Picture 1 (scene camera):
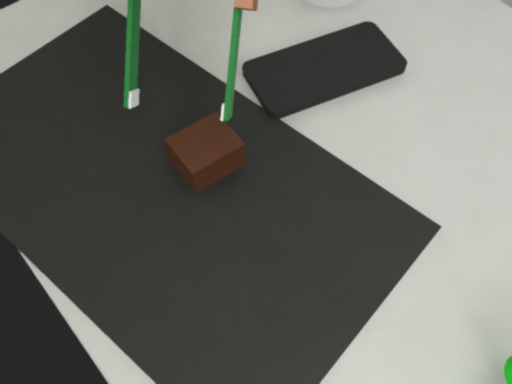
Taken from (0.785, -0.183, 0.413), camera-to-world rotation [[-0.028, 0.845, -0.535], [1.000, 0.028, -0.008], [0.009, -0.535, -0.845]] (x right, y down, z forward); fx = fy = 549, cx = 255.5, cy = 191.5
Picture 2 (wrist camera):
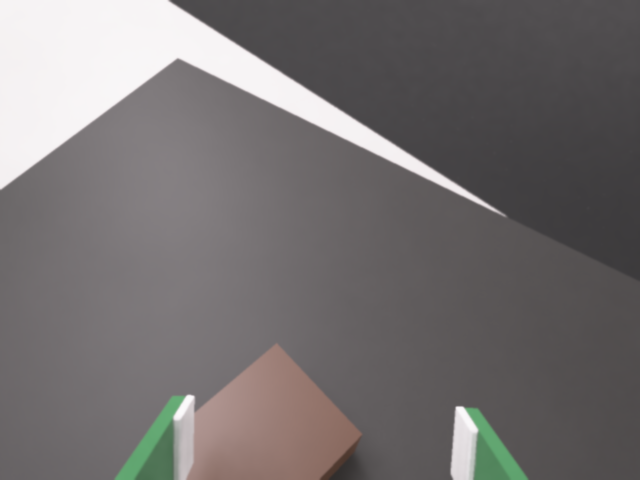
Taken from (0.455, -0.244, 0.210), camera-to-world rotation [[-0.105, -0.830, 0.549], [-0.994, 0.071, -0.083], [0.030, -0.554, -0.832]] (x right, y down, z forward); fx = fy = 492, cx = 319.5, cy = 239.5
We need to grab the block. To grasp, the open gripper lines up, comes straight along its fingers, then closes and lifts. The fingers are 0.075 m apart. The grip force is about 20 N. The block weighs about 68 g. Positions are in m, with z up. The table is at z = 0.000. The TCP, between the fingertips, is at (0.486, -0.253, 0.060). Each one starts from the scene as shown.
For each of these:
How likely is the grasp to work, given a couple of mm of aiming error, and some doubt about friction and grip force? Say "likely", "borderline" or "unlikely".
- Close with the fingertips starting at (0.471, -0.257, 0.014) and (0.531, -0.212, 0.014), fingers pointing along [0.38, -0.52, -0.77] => likely
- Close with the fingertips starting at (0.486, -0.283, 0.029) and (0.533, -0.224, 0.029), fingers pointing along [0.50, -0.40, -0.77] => likely
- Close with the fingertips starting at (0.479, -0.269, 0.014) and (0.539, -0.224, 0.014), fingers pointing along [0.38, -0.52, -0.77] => likely
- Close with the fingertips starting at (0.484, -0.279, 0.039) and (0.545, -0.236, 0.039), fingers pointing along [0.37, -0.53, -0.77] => unlikely
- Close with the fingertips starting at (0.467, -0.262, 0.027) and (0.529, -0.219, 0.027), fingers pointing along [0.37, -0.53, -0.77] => likely
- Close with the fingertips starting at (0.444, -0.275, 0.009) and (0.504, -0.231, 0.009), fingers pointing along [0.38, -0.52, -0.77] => unlikely
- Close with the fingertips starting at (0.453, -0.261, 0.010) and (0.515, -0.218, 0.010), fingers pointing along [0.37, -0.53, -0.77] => likely
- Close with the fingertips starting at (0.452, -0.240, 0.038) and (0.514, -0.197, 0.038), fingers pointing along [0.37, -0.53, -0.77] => borderline
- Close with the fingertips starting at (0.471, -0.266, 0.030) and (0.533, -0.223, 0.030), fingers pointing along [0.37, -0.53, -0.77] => likely
